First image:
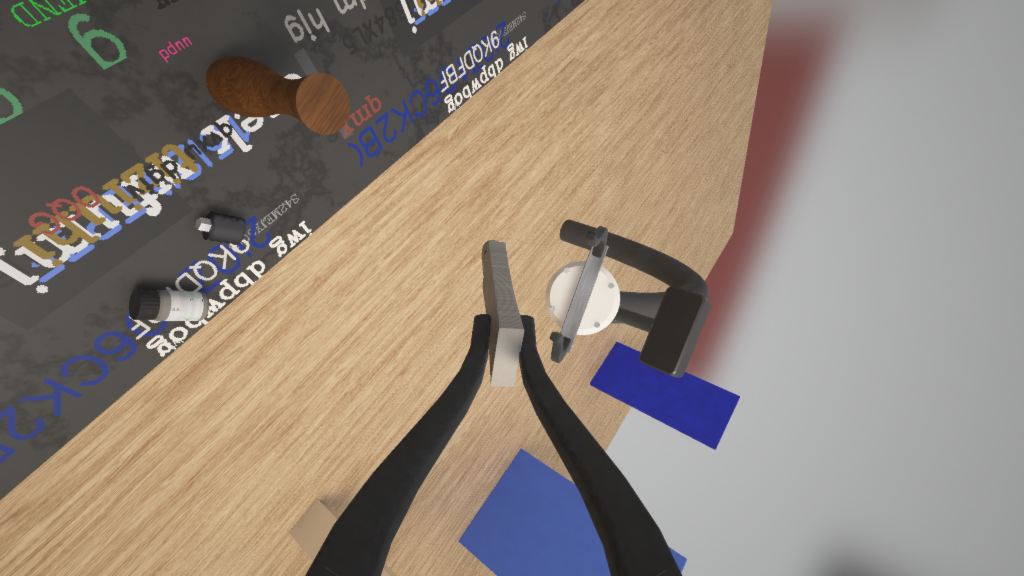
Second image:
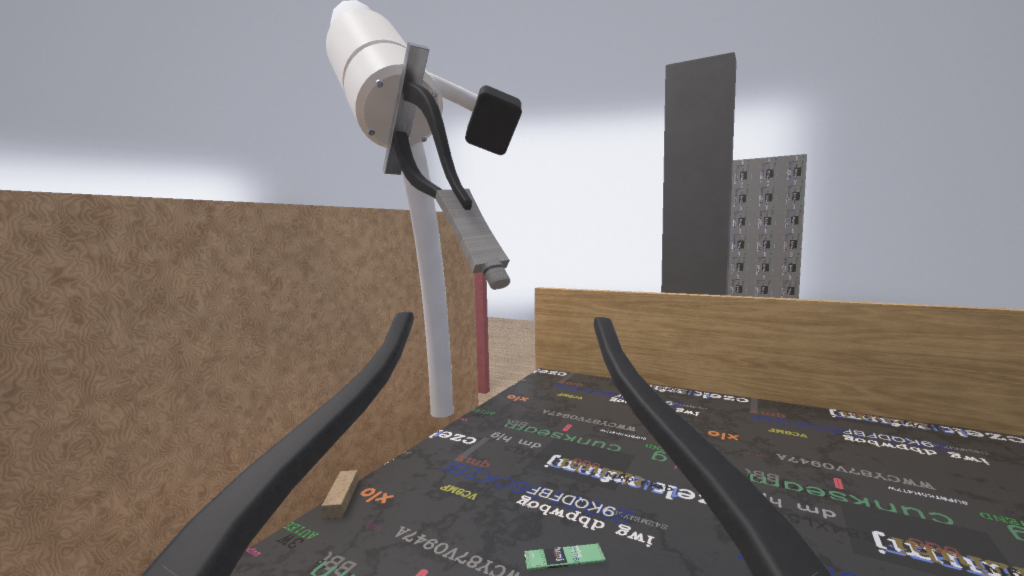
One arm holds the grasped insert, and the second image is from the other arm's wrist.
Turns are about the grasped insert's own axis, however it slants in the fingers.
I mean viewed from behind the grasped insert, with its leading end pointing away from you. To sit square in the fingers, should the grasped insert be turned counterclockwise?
yes

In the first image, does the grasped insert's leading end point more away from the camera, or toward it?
away
